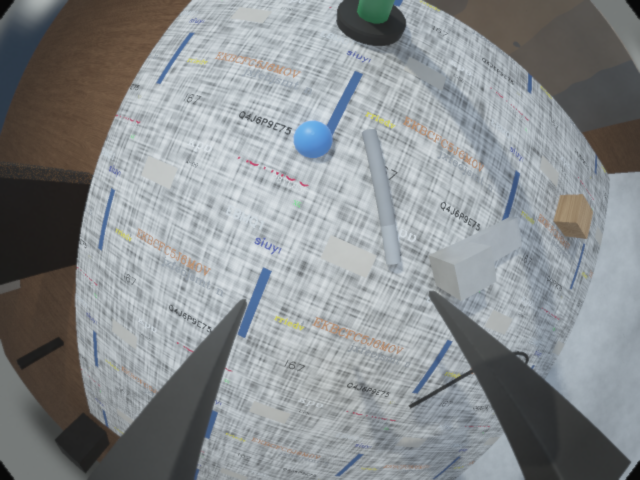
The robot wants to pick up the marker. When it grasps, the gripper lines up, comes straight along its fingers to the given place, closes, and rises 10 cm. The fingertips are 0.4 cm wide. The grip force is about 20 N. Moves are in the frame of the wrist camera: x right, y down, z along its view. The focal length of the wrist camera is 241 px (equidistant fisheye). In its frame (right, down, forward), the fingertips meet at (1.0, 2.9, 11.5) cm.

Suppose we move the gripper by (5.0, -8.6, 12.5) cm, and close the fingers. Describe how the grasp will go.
It's held firmly, and lifts cleanly.
